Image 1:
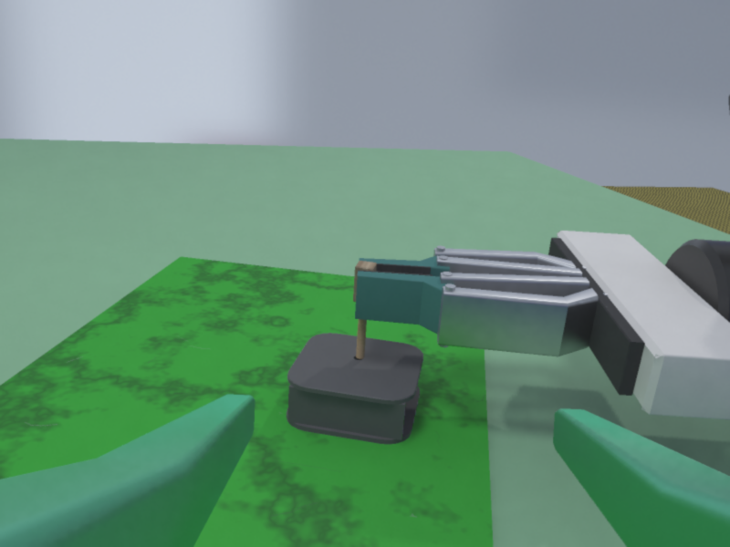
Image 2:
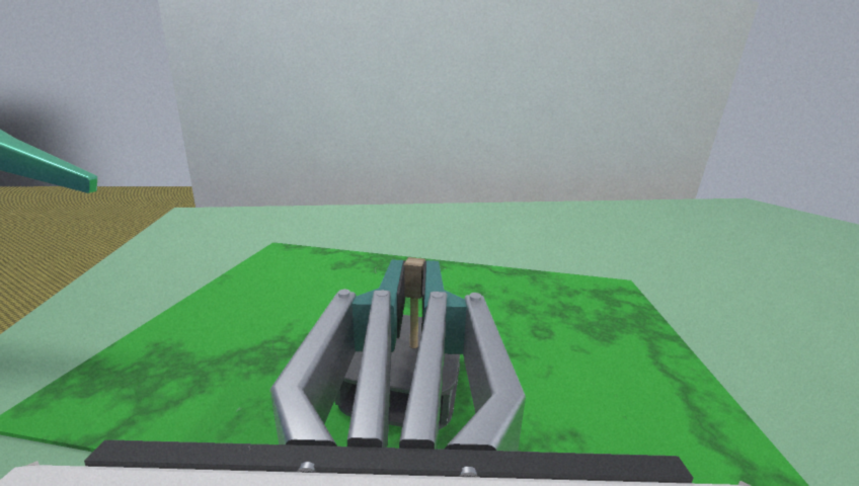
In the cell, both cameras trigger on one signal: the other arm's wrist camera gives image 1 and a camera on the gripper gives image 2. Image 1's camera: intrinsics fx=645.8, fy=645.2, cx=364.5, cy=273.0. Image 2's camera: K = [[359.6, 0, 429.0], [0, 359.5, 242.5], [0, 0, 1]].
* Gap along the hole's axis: 0.2 mm
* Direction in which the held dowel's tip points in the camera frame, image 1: [-0.06, 0.93, 0.37]
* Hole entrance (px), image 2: x=413, y=345
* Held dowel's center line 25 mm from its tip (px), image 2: x=414, y=306
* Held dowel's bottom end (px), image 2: x=413, y=346
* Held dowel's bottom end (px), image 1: x=360, y=357
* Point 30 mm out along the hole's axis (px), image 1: x=362, y=303
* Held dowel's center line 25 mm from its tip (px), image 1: x=362, y=312
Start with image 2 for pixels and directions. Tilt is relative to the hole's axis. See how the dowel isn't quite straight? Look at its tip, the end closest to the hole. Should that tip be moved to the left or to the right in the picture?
Left
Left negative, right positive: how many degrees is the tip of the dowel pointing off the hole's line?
2°
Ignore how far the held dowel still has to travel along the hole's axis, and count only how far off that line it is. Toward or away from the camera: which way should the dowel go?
Away from the camera
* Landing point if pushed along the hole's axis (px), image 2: x=413, y=347
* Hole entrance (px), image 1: x=358, y=358
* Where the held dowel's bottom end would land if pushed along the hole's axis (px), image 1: x=360, y=358
